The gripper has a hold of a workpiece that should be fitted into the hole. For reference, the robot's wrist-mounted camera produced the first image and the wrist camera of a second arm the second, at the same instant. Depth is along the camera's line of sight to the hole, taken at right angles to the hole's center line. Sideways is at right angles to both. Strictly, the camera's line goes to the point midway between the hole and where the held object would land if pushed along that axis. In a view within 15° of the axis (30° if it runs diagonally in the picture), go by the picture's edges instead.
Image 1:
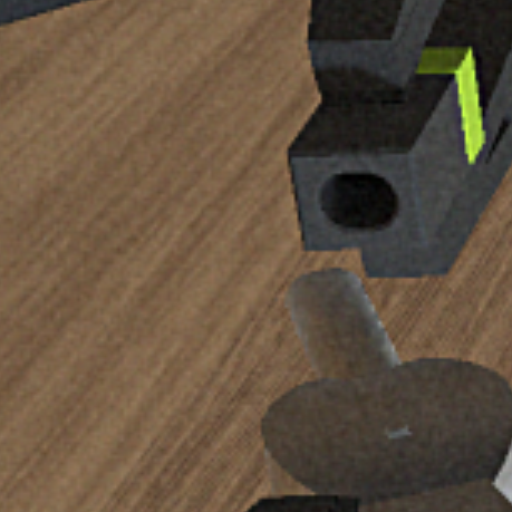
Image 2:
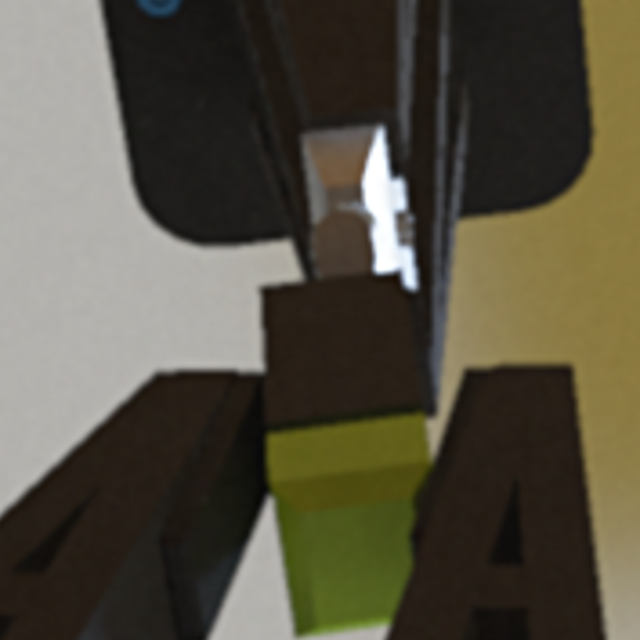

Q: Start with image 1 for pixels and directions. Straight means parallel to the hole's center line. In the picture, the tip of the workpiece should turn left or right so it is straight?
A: right
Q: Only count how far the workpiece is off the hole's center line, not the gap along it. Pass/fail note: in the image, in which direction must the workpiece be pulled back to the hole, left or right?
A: Left
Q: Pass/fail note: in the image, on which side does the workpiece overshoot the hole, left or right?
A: Right
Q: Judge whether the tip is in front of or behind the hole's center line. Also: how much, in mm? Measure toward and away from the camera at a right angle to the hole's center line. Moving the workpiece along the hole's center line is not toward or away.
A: 0 mm
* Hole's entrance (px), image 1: [356, 201]
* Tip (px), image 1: [324, 295]
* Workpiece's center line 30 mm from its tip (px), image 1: [412, 490]
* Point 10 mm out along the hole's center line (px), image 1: [324, 255]
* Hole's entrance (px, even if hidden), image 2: [341, 346]
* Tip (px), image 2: [345, 249]
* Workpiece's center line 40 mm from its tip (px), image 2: [360, 228]
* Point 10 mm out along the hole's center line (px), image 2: [333, 270]
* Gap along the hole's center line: 15 mm
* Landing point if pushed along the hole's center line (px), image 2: [358, 361]
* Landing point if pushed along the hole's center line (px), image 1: [373, 211]
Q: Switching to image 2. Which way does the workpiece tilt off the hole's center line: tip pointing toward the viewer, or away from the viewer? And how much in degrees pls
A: Toward, 23 degrees
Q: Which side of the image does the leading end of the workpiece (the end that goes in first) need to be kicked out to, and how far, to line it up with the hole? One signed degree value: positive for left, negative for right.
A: -2°
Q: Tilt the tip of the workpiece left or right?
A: Right
